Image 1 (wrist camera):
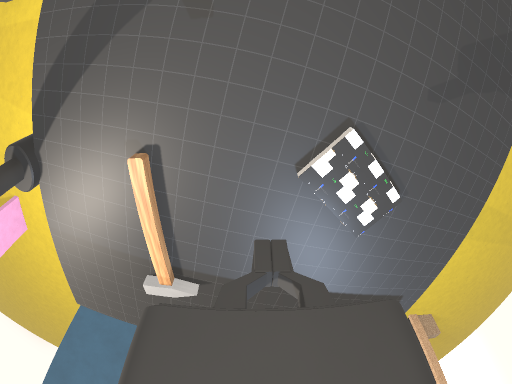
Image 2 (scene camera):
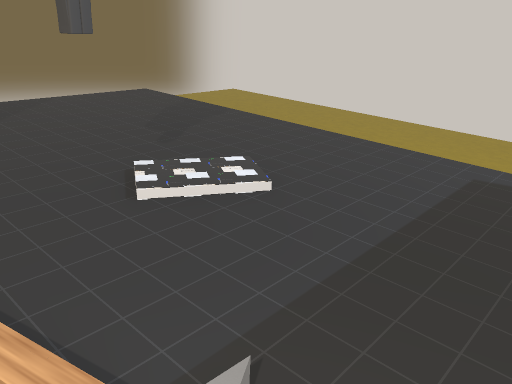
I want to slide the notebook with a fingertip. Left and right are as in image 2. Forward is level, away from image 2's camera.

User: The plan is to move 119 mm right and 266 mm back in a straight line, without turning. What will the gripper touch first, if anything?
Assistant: Nothing
